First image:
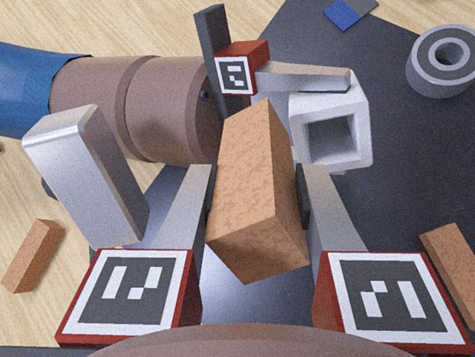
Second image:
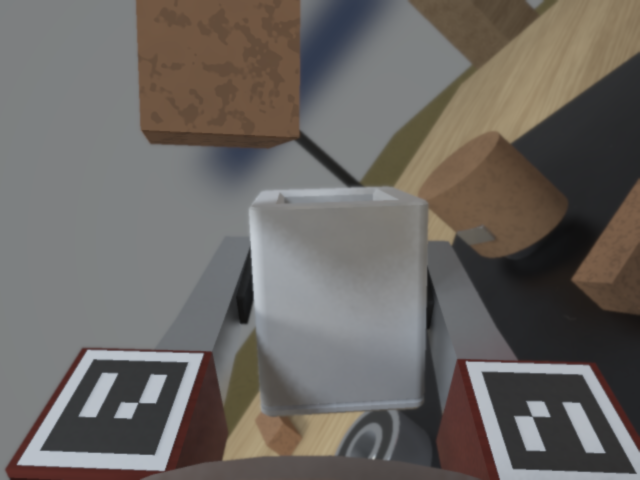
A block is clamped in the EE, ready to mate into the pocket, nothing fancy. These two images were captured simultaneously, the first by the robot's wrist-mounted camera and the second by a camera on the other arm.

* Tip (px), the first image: (257,127)
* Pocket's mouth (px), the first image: (331,141)
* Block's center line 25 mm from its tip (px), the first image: (257,168)
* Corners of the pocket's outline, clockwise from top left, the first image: (303,125), (354,115), (358,157), (311,165)
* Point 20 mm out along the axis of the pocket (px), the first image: (337,170)
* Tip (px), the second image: (217,141)
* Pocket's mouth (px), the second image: (332,195)
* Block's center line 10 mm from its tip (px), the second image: (215,57)
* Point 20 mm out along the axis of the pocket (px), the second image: (330,79)
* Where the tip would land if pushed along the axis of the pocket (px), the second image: (222,219)
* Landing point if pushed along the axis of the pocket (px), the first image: (259,115)
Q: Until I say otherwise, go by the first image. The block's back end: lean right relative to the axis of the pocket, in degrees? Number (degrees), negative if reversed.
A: +5
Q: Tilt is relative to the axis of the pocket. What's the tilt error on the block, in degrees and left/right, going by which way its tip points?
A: 5° left
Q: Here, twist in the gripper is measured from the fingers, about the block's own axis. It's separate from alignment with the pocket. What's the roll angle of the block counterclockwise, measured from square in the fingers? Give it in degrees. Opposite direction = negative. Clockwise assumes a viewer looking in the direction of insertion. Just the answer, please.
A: +29
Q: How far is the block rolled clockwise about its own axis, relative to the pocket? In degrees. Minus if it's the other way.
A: -15
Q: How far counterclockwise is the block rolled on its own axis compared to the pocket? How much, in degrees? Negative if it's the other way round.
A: +15
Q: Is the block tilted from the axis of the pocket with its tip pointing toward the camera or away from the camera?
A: Toward
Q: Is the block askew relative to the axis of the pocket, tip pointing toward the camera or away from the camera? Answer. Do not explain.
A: Toward
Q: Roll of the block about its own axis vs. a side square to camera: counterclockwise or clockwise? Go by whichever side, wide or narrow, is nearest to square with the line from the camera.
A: Counterclockwise
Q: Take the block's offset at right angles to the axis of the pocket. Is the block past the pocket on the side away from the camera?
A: No
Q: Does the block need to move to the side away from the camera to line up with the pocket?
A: Yes
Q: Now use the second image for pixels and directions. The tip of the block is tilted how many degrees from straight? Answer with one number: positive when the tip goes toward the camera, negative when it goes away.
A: +4°
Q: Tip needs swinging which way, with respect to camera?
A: Away from the camera.
